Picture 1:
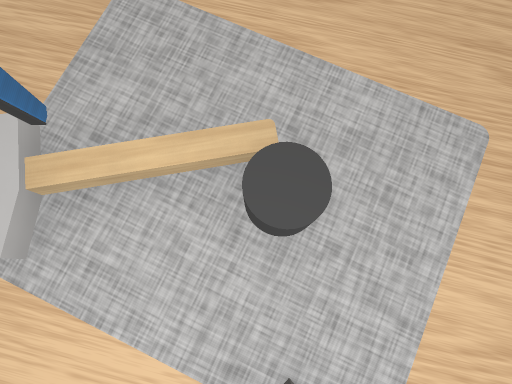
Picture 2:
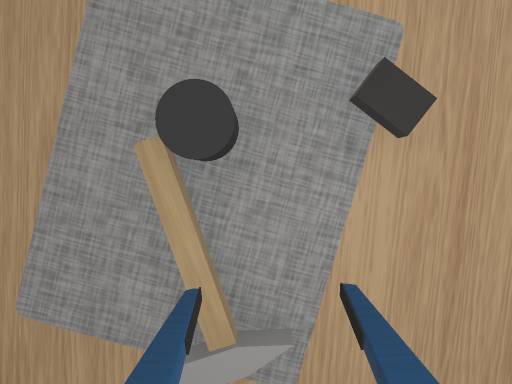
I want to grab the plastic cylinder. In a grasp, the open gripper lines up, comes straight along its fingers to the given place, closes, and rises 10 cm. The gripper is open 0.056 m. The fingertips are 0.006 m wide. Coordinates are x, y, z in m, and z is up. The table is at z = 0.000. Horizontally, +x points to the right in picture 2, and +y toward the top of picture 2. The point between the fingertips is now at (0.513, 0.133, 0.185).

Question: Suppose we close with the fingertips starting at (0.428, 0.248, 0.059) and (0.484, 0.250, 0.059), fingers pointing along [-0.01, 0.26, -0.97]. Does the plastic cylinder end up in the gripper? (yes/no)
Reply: no
